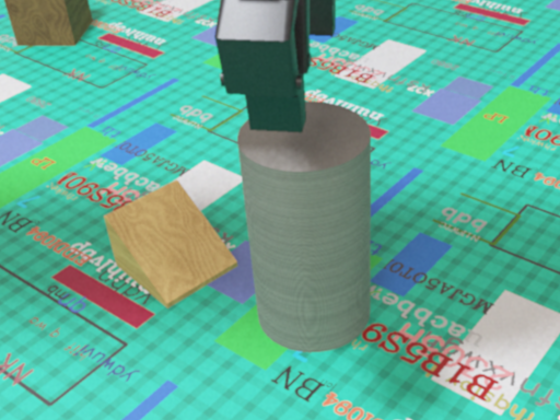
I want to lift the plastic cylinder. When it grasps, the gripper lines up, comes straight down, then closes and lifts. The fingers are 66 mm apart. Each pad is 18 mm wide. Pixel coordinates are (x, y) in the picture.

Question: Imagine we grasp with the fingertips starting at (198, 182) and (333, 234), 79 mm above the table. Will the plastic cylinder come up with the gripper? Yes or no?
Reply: No
